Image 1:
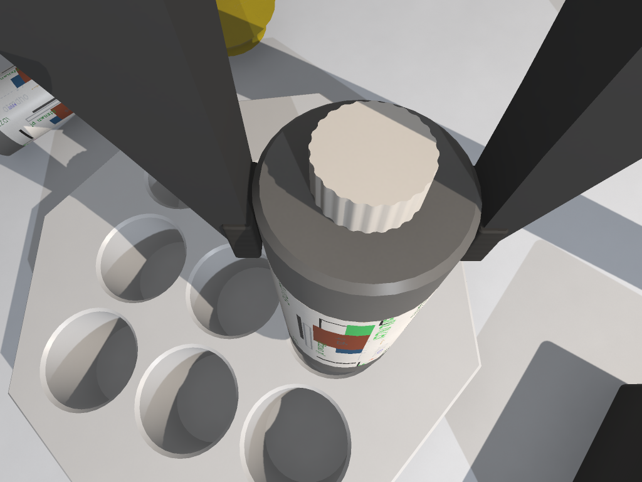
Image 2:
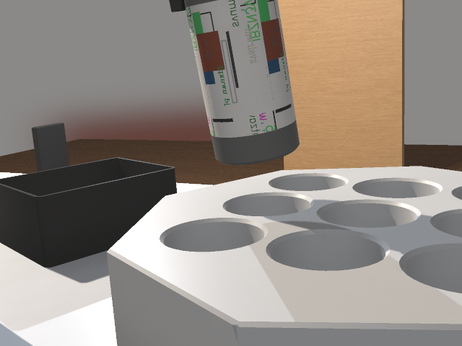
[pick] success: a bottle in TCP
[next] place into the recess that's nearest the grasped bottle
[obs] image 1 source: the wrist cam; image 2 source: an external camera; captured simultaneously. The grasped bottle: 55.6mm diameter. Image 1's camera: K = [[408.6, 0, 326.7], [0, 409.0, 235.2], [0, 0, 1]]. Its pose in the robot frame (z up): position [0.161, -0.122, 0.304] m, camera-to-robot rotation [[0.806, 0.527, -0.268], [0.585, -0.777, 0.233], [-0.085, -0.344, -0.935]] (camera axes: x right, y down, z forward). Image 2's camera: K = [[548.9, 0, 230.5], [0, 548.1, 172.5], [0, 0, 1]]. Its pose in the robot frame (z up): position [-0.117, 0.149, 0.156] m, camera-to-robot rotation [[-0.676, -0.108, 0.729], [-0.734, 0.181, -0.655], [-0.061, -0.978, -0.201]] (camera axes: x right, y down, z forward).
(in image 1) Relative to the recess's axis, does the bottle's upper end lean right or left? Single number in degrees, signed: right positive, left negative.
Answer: 6.0
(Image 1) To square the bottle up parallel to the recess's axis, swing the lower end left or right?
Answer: Right
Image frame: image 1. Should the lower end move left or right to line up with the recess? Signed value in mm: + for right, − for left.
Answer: -5.3
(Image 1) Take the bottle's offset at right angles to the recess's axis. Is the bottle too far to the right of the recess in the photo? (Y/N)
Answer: Y
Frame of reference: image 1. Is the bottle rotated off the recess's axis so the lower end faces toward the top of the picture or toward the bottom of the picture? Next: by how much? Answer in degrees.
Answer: Down, 5.8 degrees
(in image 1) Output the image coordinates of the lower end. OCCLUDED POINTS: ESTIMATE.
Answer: (341, 315)
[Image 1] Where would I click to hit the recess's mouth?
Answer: (335, 324)
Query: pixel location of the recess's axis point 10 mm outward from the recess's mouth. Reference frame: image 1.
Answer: (334, 321)
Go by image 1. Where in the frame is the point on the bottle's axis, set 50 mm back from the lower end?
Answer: (348, 282)
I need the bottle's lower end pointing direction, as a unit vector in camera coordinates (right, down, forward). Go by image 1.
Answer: [-0.02, 0.44, 0.90]
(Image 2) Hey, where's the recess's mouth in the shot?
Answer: (268, 203)
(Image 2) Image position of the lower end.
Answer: (257, 152)
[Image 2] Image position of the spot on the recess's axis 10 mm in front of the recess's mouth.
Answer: (267, 188)
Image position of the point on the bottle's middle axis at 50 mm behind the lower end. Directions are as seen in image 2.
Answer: (244, 76)
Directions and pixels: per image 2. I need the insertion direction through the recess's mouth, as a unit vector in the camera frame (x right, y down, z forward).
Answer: [0.06, 0.98, 0.20]
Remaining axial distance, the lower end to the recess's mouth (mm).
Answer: 34.2 mm
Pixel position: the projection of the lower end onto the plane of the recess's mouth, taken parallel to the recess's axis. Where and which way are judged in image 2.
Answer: (260, 203)
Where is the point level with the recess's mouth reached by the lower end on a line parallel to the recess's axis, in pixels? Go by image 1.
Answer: (344, 325)
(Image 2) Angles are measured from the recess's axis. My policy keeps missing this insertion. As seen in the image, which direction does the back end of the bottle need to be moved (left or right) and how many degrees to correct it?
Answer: Right, 6.8 degrees
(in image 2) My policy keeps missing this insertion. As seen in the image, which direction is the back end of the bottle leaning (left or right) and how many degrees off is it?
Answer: Left, 6.8 degrees
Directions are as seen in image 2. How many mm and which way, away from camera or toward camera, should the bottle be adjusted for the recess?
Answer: 1.4 mm toward the camera.
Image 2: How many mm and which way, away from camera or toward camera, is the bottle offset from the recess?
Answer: 1.4 mm away from the camera.
